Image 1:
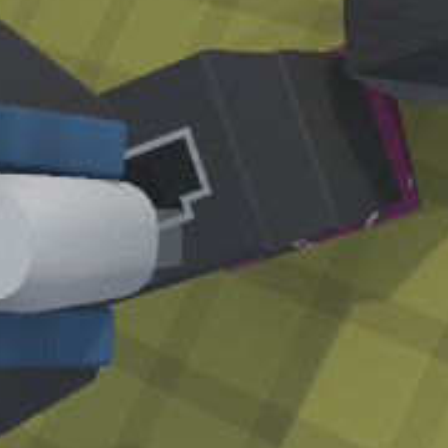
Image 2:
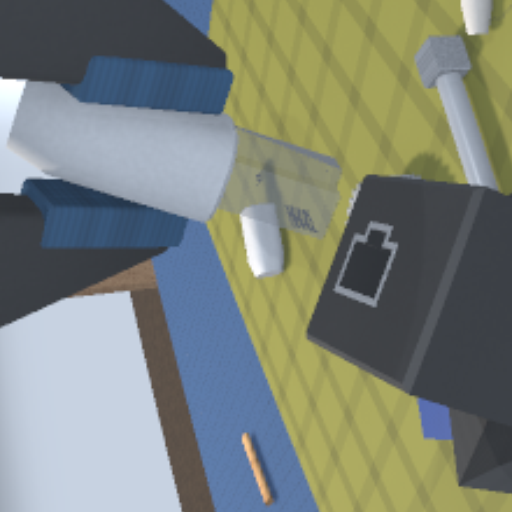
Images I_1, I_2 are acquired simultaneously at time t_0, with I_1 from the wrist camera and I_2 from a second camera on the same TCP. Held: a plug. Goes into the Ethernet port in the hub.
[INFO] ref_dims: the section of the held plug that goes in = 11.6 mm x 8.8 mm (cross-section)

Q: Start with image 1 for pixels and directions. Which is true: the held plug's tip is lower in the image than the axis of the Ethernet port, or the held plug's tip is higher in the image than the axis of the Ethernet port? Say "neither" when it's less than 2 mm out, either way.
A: Lower
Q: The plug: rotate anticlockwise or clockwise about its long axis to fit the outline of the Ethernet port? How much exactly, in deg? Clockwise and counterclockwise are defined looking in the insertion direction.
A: 20° anticlockwise
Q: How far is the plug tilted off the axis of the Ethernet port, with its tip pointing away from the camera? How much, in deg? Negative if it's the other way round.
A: 5
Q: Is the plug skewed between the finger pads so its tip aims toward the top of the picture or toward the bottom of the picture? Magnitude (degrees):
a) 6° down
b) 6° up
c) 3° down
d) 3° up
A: d
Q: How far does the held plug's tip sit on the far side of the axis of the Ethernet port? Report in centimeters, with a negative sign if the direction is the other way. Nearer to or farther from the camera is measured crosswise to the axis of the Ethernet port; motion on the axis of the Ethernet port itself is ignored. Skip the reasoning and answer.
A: -0.04
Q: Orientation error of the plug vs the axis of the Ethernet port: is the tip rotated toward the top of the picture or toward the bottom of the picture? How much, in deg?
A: 5° down
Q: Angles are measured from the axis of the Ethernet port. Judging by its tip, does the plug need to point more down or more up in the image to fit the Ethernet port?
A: up
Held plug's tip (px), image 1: (137, 235)
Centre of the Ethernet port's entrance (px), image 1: (152, 177)
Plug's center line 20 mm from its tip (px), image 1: (69, 238)
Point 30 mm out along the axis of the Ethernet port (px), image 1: (37, 199)
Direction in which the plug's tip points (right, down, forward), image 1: [0.32, -0.04, 0.95]
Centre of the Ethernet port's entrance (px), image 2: (364, 268)
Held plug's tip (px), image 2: (324, 201)
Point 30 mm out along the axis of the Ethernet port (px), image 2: (167, 191)
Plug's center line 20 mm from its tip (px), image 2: (184, 157)
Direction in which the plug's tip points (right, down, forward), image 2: [0.93, 0.29, 0.22]
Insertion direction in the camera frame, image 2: [0.88, 0.36, 0.31]
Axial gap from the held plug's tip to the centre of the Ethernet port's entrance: 0.93 cm
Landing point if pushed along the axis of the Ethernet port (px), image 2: (382, 224)
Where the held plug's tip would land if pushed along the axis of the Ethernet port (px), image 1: (167, 226)
